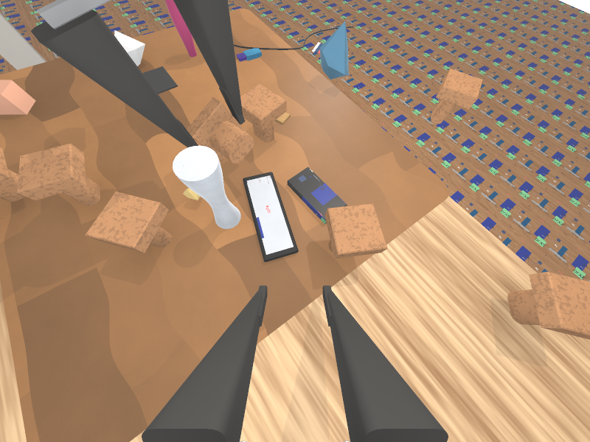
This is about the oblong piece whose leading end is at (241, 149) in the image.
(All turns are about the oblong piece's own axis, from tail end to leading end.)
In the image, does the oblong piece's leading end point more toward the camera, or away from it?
toward

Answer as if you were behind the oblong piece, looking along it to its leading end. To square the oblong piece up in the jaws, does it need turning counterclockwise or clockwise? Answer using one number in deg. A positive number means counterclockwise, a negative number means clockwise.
14

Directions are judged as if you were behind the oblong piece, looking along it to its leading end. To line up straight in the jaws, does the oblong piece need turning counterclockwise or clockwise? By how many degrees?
counterclockwise, 14°
